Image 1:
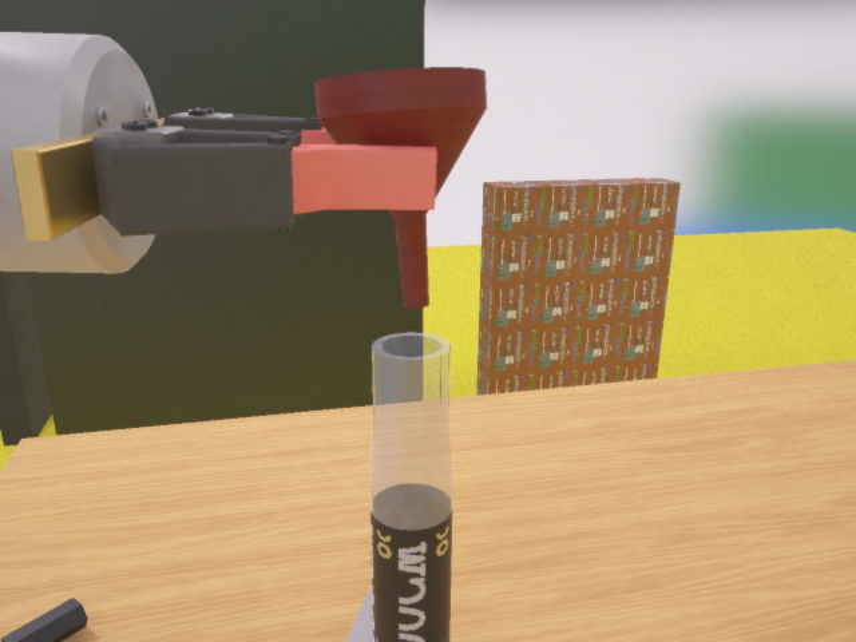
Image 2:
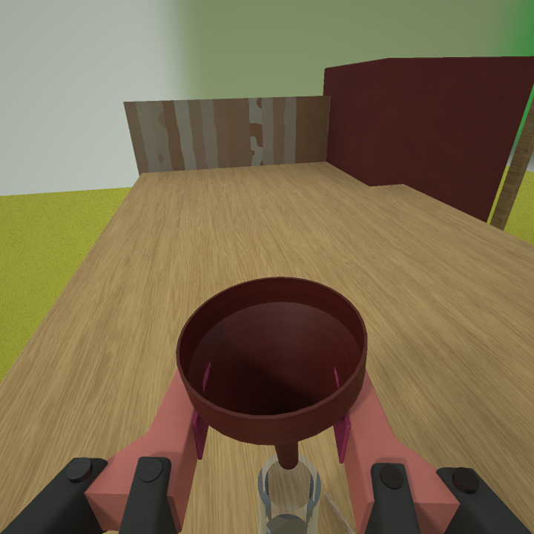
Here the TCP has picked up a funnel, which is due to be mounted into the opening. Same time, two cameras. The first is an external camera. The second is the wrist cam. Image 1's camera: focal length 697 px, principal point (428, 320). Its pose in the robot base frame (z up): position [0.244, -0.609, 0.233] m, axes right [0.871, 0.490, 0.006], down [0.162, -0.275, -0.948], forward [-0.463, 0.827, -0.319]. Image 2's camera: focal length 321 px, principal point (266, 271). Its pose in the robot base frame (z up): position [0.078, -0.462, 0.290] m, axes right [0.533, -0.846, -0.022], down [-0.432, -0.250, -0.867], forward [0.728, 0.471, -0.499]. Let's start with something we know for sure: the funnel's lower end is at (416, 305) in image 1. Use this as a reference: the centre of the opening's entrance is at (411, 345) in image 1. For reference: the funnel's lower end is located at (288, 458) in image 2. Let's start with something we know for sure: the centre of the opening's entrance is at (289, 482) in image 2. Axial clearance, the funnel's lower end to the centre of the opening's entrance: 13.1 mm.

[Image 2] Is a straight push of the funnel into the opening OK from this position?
Not yet. Tilt the funnel's upper end 4.7 degrees to the right and 4.5 degrees away from the viewer, pivoting on its lower end. Then push it straight in.
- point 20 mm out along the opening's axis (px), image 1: (411, 284)
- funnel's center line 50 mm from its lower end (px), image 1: (404, 140)
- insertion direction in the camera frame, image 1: [-0.01, 0.95, 0.32]
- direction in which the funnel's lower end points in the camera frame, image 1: [0.07, 0.97, 0.24]
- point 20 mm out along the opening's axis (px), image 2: (289, 452)
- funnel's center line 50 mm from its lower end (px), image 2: (276, 373)
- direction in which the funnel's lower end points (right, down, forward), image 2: [0.11, 0.82, 0.56]
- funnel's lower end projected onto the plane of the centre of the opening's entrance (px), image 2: (288, 477)
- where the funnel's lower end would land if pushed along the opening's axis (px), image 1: (416, 345)
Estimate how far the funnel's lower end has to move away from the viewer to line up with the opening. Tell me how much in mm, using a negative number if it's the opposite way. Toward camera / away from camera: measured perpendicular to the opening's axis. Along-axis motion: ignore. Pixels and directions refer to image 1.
-0.4
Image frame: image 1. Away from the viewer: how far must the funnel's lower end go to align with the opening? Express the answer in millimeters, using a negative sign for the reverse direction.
-0.4
